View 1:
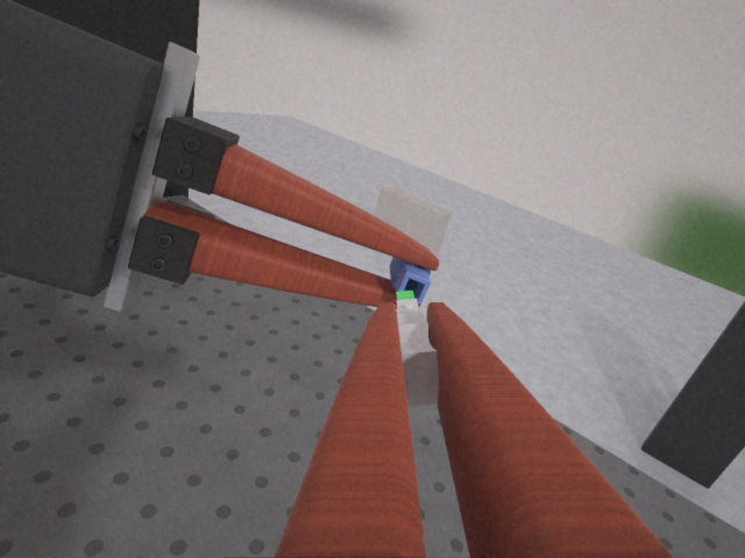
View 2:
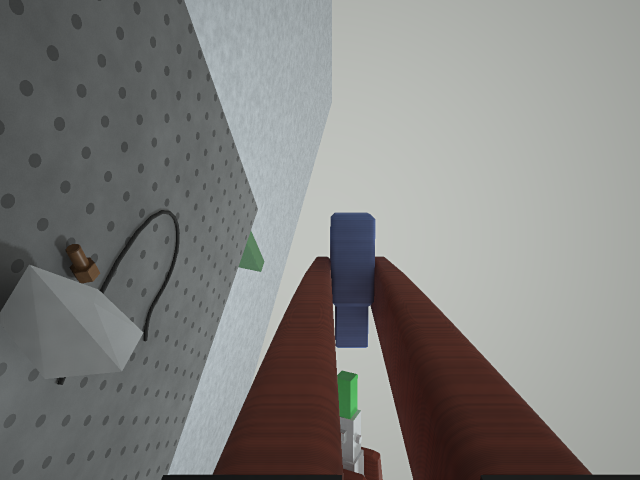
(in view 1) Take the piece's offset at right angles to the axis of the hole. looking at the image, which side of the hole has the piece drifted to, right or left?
left
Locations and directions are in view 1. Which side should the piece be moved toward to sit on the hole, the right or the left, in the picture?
right
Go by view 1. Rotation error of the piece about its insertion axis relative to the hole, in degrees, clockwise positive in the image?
-28
